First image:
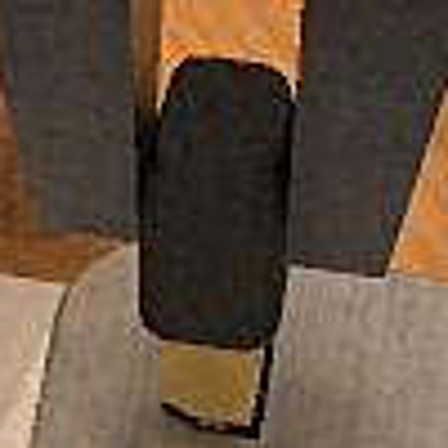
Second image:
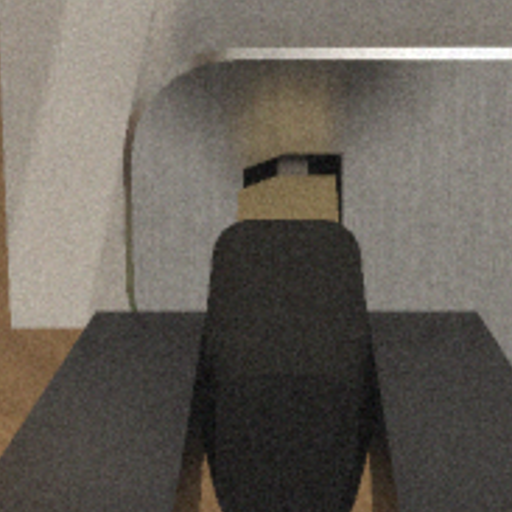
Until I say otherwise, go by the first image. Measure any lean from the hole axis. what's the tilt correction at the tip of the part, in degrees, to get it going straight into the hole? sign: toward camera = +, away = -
-3°

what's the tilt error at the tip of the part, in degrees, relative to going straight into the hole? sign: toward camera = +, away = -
+3°

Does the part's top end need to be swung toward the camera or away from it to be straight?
The top end needs to be swung toward the camera.
